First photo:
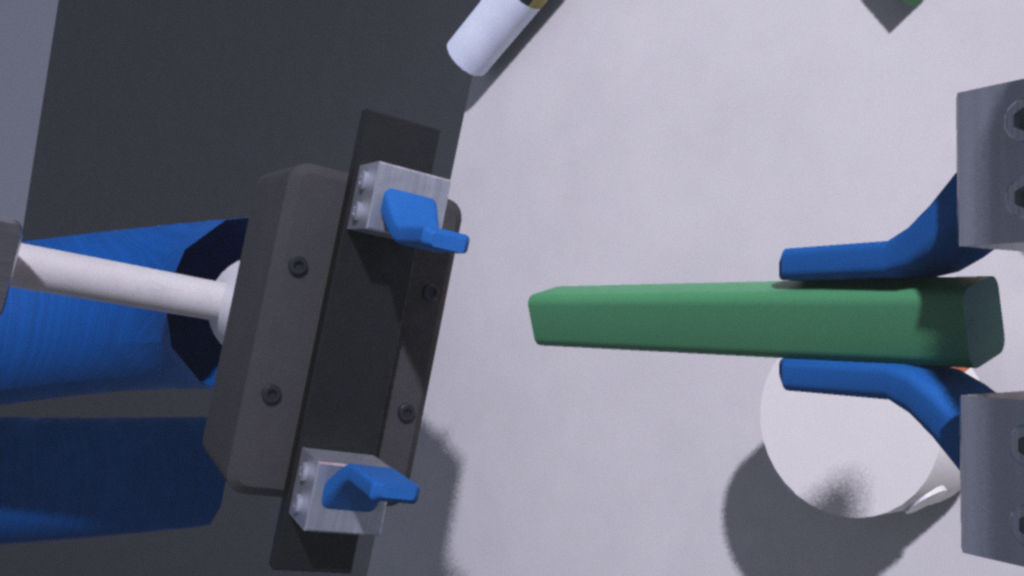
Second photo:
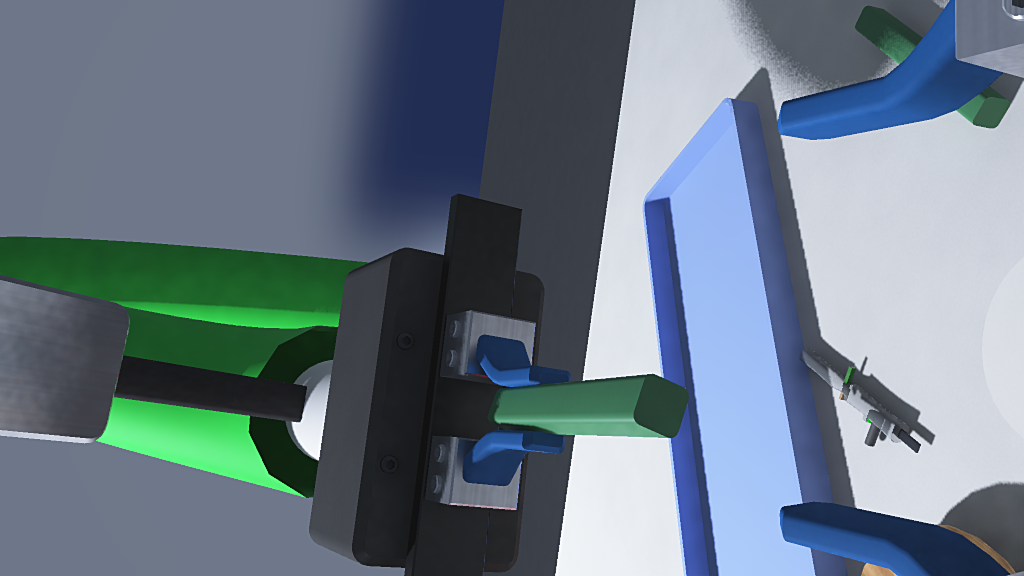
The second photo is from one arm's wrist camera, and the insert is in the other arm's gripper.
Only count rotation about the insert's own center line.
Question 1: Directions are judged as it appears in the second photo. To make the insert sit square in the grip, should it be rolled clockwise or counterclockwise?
Counterclockwise
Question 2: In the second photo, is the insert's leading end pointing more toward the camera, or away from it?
Toward
